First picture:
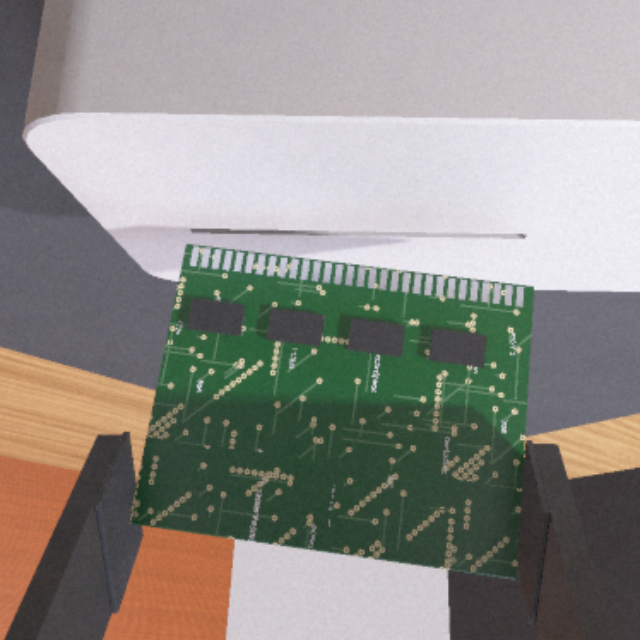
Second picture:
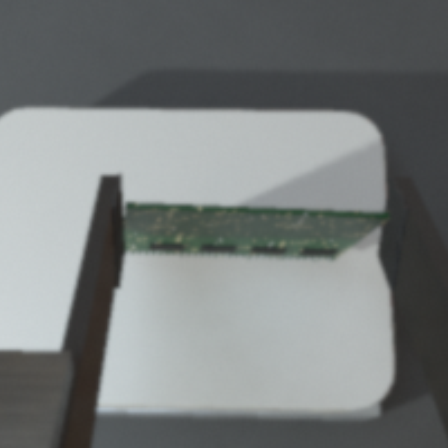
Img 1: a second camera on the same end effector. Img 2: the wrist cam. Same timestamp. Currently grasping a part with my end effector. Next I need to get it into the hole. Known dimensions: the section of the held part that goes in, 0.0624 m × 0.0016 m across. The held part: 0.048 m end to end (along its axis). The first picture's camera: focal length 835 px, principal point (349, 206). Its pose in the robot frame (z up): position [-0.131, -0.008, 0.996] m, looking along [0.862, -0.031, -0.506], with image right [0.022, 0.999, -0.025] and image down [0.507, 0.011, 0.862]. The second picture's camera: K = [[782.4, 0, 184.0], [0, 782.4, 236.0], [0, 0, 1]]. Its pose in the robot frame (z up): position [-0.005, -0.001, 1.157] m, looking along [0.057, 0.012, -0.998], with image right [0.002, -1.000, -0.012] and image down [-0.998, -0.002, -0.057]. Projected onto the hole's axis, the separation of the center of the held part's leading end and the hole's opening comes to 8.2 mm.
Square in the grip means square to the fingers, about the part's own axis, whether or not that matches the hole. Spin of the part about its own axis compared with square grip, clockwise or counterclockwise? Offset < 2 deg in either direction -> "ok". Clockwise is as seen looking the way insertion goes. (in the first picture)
ok
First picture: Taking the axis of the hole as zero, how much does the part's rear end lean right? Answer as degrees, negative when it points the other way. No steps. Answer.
-6.3
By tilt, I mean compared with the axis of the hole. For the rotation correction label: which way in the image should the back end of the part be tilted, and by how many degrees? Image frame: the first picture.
Right, 6.3°
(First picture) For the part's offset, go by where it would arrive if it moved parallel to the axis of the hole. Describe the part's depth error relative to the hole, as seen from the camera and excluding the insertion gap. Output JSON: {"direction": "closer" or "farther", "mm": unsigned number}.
{"direction": "closer", "mm": 7.0}
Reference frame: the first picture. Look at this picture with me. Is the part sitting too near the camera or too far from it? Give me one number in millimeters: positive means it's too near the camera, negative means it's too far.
+7.0 mm
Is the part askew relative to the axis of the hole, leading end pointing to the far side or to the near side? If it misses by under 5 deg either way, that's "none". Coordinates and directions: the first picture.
none
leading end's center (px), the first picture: (358, 265)
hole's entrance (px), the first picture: (357, 233)
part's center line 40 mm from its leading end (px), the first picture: (326, 500)
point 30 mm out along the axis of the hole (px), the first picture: (354, 394)
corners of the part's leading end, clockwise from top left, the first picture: (192, 244), (528, 285), (526, 287), (193, 246)
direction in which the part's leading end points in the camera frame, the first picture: [0.13, -0.93, 0.33]
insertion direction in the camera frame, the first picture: [0.02, -0.94, 0.33]
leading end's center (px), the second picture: (228, 255)
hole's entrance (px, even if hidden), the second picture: (227, 238)
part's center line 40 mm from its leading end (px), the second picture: (253, 218)
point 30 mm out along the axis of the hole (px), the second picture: (232, 211)
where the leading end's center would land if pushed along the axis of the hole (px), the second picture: (226, 261)
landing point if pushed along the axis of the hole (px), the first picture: (358, 222)
